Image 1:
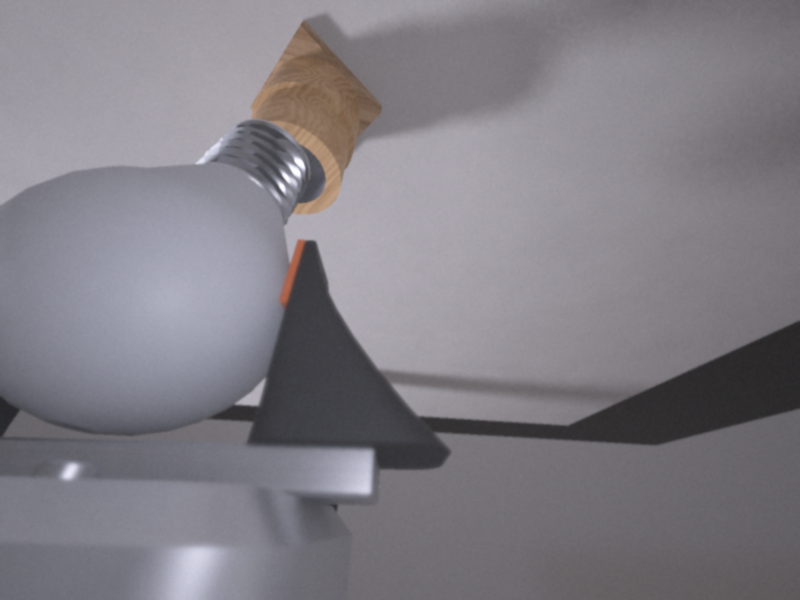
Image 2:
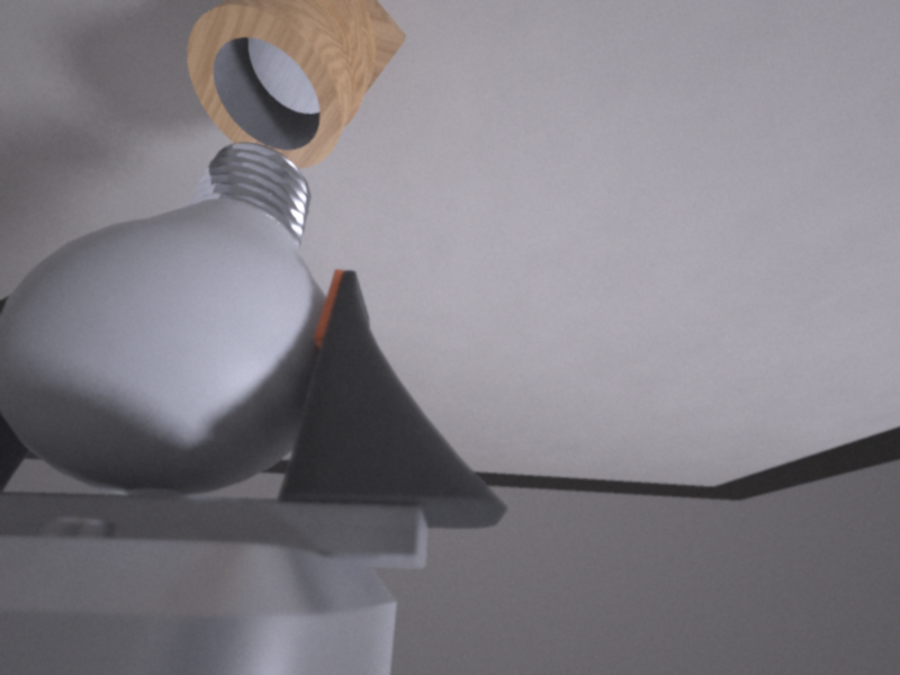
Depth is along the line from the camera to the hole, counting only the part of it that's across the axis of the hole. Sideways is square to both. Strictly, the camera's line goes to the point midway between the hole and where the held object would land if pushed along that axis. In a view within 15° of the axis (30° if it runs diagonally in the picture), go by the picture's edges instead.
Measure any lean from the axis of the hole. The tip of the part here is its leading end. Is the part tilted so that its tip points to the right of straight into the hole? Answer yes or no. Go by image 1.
yes
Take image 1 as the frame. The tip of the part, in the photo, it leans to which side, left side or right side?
right
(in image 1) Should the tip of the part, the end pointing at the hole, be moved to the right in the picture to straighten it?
No
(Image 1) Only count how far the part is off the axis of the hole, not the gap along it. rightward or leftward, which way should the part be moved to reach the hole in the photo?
rightward
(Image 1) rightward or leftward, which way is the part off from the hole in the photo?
leftward
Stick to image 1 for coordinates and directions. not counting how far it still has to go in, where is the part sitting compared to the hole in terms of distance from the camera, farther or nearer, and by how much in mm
nearer, 14.0 mm
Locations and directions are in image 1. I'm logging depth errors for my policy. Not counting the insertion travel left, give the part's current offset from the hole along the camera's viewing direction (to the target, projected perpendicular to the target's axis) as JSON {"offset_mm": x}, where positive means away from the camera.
{"offset_mm": -14.0}
